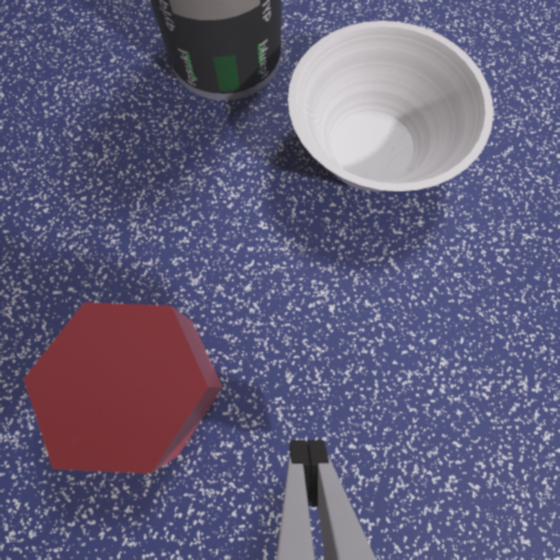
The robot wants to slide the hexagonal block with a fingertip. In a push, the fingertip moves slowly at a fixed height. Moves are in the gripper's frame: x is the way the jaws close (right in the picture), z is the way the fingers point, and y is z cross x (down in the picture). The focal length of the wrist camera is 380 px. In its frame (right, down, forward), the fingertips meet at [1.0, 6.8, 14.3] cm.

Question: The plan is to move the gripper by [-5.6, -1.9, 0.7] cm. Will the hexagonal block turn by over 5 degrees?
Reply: No.

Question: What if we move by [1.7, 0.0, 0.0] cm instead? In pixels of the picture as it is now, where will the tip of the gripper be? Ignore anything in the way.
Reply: [352, 458]

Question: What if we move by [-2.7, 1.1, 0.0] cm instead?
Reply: [234, 487]

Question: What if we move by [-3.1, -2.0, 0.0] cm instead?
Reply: [224, 407]
